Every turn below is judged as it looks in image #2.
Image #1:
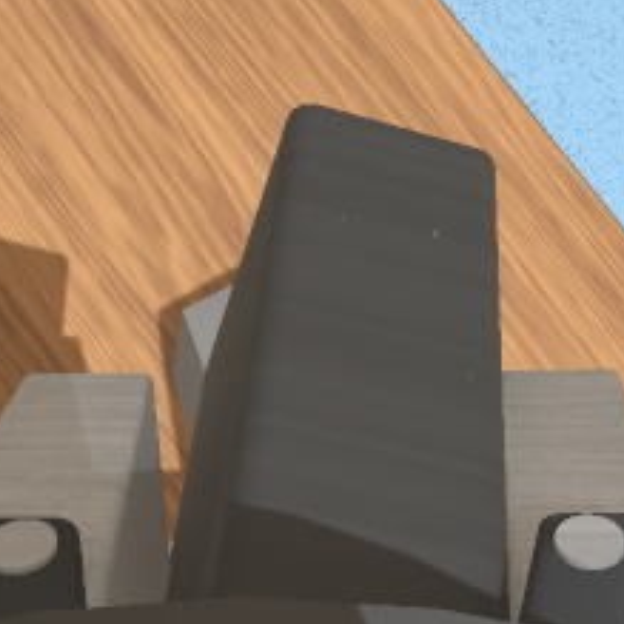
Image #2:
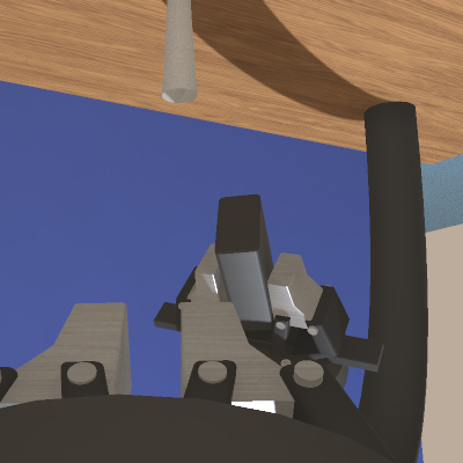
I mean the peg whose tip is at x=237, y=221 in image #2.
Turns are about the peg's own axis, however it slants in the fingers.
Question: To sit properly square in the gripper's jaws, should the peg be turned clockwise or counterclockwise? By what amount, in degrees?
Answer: 18° clockwise

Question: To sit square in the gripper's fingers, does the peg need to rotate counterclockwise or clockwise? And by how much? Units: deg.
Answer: 18° clockwise
